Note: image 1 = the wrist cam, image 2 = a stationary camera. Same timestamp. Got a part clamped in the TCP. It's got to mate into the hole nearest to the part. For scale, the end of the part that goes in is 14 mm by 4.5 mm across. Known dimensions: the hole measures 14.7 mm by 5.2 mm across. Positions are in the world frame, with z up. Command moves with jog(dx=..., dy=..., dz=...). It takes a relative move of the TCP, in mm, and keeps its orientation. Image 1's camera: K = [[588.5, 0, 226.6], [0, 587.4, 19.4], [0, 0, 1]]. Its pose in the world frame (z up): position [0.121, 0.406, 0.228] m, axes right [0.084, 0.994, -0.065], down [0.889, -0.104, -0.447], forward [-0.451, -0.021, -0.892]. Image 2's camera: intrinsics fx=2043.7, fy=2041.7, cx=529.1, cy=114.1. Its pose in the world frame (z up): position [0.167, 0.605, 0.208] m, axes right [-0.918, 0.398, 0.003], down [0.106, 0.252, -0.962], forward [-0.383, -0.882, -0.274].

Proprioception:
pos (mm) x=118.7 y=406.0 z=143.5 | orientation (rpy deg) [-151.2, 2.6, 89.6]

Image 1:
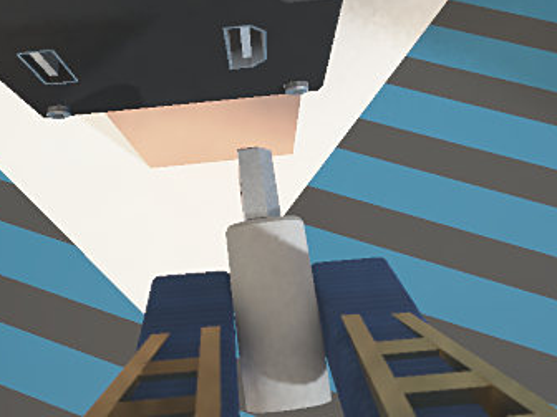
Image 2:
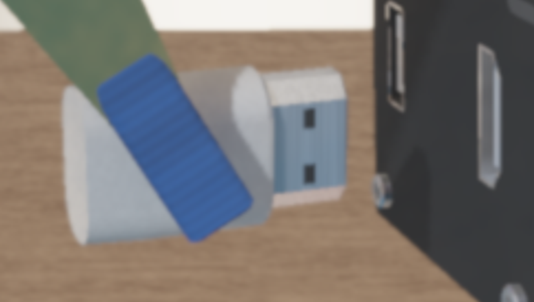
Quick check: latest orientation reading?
[-151.2, 2.6, 89.6]
